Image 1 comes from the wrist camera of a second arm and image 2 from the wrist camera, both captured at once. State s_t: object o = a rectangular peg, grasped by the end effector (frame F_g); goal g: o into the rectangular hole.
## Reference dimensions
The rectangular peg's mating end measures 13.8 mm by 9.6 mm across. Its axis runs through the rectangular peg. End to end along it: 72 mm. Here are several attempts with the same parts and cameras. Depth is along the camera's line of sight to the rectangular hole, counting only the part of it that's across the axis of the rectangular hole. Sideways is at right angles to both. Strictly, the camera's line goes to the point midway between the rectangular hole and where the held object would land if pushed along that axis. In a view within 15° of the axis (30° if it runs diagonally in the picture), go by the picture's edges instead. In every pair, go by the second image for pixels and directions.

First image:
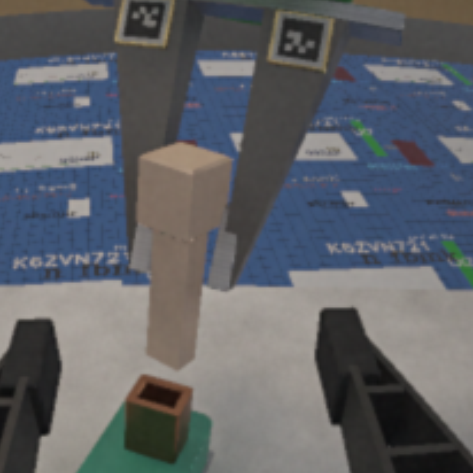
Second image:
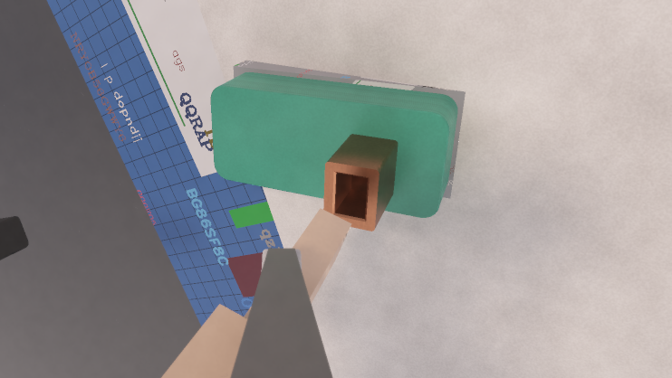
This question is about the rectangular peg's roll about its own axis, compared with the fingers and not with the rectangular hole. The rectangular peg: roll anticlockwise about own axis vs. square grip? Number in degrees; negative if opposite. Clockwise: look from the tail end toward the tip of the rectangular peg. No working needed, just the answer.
-18

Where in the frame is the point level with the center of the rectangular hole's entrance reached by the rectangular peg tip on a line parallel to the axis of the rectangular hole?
(347, 205)

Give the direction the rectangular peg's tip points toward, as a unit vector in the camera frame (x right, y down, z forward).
[0.38, -0.38, 0.84]

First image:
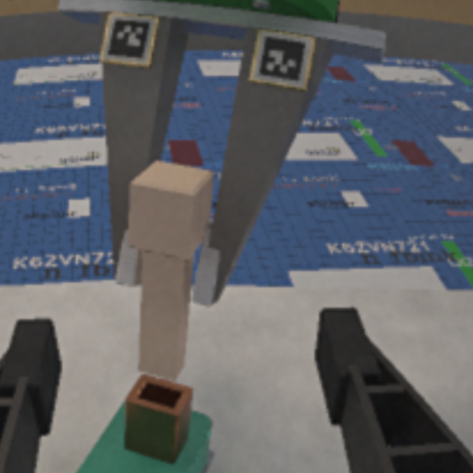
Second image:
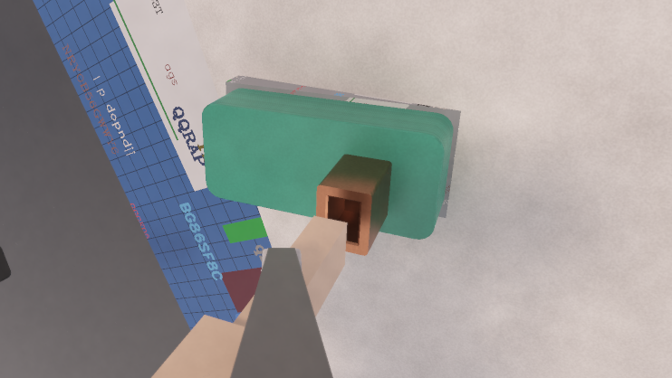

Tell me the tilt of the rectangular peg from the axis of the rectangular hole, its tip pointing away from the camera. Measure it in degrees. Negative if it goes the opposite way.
0

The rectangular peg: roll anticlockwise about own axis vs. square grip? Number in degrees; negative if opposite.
0

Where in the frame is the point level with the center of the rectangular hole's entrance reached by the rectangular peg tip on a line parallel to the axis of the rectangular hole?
(342, 220)

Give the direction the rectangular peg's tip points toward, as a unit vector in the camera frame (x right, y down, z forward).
[0.40, -0.37, 0.84]
